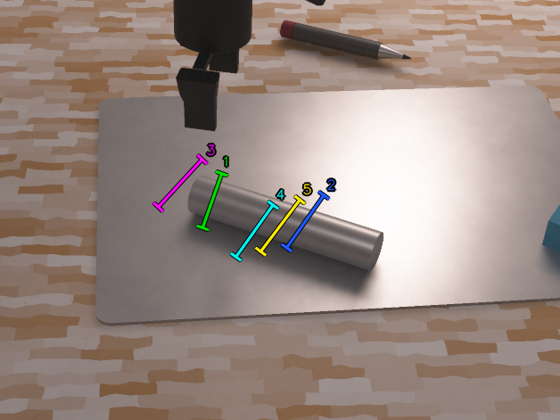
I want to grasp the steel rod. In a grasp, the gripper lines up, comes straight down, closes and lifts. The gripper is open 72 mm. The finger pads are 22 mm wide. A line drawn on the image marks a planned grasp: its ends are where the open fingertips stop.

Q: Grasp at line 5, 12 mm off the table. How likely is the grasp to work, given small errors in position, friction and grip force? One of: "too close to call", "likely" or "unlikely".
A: likely
